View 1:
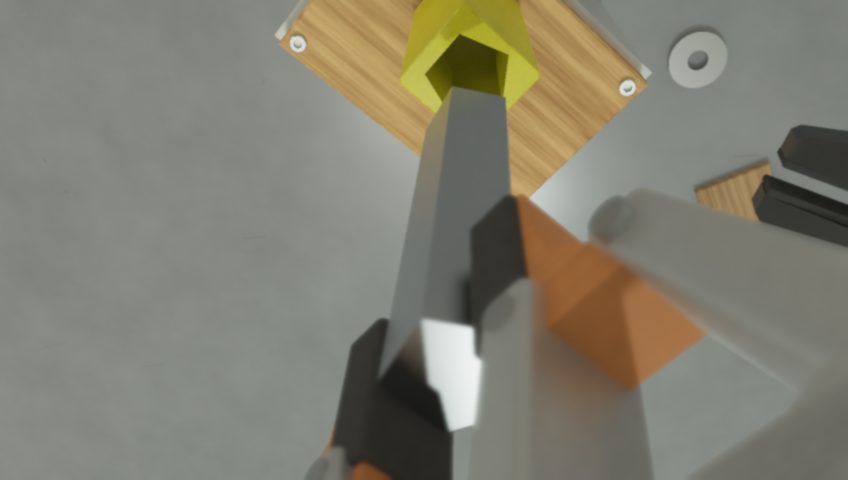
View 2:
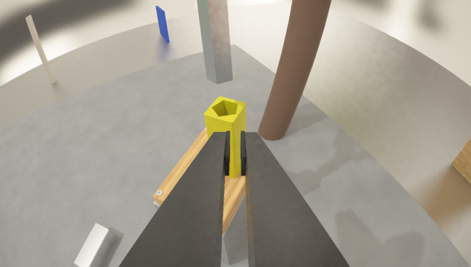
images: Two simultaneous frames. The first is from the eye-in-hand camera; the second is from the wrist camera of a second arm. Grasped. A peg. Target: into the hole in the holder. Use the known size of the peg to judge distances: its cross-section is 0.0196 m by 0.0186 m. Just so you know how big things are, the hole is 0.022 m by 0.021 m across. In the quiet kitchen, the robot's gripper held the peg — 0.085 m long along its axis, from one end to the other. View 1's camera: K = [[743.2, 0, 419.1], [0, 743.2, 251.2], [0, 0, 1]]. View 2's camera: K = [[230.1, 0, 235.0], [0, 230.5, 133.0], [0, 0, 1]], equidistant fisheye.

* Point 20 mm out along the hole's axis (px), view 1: (470, 104)
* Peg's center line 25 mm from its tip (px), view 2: (217, 45)
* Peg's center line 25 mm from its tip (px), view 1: (467, 175)
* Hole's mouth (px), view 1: (469, 77)

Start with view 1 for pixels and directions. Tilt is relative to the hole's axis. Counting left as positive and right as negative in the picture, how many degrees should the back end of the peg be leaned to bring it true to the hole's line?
-2°

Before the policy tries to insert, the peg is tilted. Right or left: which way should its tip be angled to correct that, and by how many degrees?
Left, 2 degrees
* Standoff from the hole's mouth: 29.3 mm
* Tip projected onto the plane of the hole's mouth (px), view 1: (469, 85)
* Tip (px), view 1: (470, 126)
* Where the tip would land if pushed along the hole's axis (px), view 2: (223, 108)
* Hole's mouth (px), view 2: (225, 108)

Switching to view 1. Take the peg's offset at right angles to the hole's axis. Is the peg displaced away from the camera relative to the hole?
Yes

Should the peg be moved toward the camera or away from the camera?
toward the camera
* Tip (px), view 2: (220, 77)

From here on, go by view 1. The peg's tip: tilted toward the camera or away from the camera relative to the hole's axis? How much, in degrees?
Toward, 1°

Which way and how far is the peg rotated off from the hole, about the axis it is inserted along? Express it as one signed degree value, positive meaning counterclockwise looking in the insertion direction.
+12°

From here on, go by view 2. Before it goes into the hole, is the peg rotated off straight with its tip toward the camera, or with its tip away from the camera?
It's rotated with its tip toward the camera.
